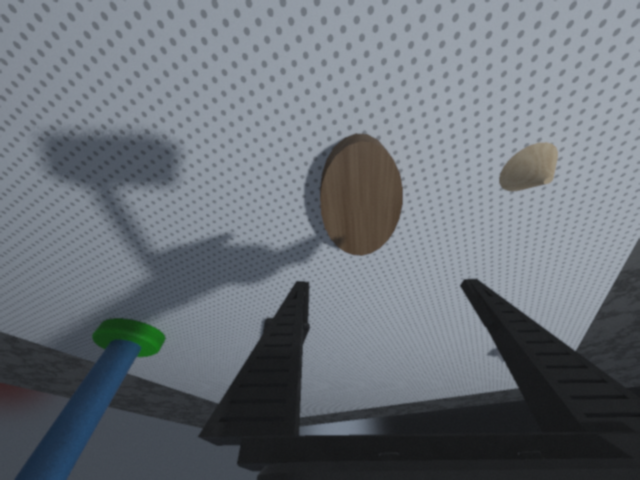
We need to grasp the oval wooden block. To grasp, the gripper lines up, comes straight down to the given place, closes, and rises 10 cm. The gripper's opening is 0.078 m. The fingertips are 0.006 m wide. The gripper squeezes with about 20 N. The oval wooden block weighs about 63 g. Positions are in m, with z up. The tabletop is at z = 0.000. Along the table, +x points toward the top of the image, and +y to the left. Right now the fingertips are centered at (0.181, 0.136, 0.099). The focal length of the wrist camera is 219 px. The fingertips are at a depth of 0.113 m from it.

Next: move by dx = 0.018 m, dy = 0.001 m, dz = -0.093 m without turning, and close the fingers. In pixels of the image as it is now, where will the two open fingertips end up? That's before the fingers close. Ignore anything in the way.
(311, 174) and (410, 173)

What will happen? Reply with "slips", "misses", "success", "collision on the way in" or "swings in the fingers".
success

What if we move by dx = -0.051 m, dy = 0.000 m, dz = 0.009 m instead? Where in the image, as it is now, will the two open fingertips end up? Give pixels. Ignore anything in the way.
(311, 345) and (434, 344)

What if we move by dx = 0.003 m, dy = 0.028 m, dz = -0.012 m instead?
(258, 262) and (400, 260)

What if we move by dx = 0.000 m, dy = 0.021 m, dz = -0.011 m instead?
(272, 268) and (414, 266)

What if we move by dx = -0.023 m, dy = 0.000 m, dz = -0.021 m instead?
(311, 280) and (430, 278)
